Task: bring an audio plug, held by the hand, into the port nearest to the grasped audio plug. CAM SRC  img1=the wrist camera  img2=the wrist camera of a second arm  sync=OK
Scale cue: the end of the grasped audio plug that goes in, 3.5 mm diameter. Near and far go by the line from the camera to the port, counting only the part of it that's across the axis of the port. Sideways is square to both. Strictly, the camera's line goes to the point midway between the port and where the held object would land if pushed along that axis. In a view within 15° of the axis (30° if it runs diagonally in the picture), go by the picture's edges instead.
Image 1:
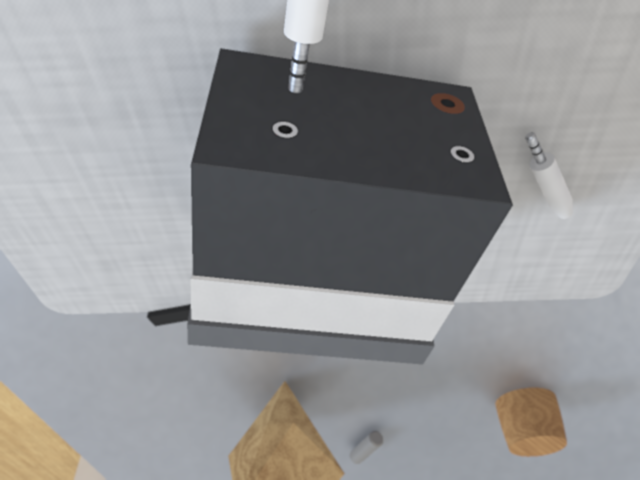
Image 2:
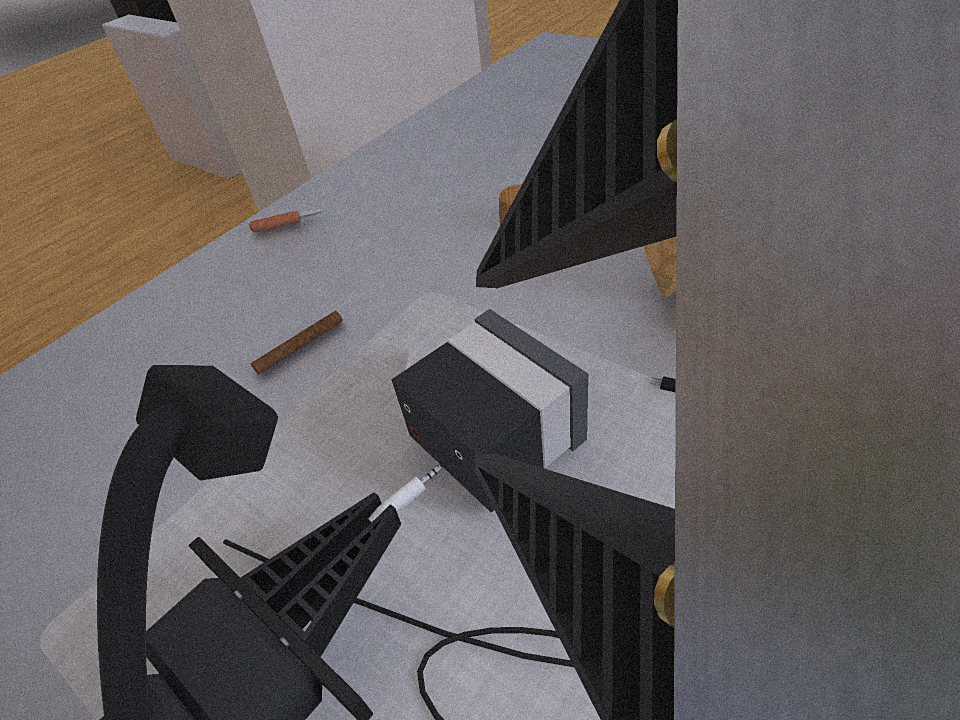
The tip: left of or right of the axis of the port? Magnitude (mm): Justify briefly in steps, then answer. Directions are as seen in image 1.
Tip at [295, 90], port at [285, 129]
Gap along the axis ≈ 11.4 mm
Pushed straight in, it lands at [289, 129]
Its miss has a component of 4.0 px right
Scale that way ≈ 3.95 px/mm
Offset = 4.0 / 3.95 = 1.0 mm
Answer: 1.0 mm right

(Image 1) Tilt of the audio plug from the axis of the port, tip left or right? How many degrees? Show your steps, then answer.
Tip at [295, 90]
20 mm back along its center line: [307, 6]
If it were straight, that would be at [307, 8]
The difference has a component of 0.8 px left
At about 4.77 px/mm, that's 0.8 / 4.77 = 0.2 mm
Its back end leans asin(0.2 / 20) = 1° that way, so its tip points right
Answer: 1 deg right

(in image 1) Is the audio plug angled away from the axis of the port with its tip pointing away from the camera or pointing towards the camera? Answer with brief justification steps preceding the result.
Tip at [295, 90]
20 mm back along its center line: [307, 6]
If it were straight, that would be at [307, 8]
The difference has a component of 1.3 px away from the camera
At about 2.1 px/mm, that's 1.3 / 2.1 = 0.6 mm
Its back end leans asin(0.6 / 20) = 2° that way, so its tip points towards the camera
Answer: towards

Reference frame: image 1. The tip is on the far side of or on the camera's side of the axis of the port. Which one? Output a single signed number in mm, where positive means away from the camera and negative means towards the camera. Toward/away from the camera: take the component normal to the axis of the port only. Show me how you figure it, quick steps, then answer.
Image 1: tip at [295, 90], port at [285, 129]
Image 2: tip at [441, 466], port at [458, 454]
Let g be the gap along the axis, d the offset away from image 1's camera, and s the offset to the right in image 1
s ≈ 1.0 mm
In image 1 it looks 9.4 mm out along the axis: 0.81 g + 0.59 d = 9.4
In image 2 it looks -0.7 mm across the axis (down is positive): 0.5 d - 0.86 s = -0.7
Solving: g = 11.4 mm, d = 0.3 mm
Answer: 0.3
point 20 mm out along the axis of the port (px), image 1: [295, 57]
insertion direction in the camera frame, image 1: [-0.17, 0.66, 0.73]
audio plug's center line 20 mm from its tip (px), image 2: [411, 490]
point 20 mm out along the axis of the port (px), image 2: [429, 477]
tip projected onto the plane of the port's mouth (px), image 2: [457, 453]
